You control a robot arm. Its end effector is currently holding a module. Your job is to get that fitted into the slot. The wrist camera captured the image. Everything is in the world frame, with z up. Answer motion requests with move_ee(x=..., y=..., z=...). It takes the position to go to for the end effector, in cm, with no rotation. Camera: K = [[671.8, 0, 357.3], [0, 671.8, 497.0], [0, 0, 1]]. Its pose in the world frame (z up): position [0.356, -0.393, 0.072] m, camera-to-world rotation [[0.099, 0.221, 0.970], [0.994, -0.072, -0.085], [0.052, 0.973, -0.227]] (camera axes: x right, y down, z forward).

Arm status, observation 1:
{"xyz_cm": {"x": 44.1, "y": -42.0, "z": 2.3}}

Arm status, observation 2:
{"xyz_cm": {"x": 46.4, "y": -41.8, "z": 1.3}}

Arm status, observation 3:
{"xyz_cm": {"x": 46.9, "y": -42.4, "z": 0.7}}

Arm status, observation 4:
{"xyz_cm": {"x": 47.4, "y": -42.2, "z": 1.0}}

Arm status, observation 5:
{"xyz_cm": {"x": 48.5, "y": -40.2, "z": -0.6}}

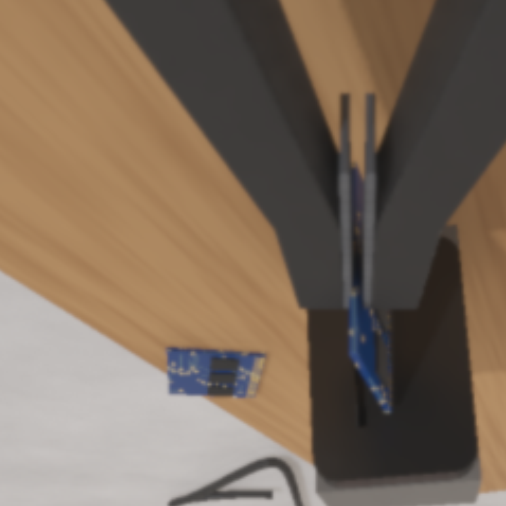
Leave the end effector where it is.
move_ee(x=48.5, y=-40.2, z=-0.6)
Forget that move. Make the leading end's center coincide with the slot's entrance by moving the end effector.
move_ee(x=48.8, y=-41.0, z=-0.5)
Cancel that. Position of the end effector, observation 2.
{"x": 46.4, "y": -41.8, "z": 1.3}
